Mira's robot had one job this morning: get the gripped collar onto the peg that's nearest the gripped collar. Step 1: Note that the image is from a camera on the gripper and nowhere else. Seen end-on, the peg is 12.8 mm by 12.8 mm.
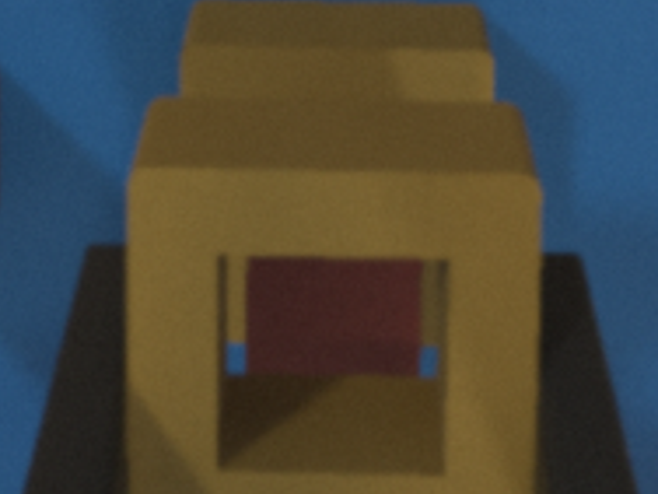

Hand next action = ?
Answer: Move the gripped collar 5.6 mm further from the camera. Then push it straight on.
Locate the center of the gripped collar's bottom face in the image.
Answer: (333, 276)
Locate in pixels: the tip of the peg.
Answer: (333, 300)
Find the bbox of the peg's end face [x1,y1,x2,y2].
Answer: [245, 214, 423, 385]
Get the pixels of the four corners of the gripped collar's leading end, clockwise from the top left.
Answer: (146, 94), (524, 100), (515, 453), (148, 446)
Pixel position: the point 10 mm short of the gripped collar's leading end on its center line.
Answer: (332, 346)
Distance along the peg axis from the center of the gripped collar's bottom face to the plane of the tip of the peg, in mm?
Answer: 8.0 mm
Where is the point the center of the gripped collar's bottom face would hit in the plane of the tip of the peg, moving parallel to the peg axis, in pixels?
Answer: (333, 226)
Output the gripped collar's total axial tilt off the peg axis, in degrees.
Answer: 0 deg
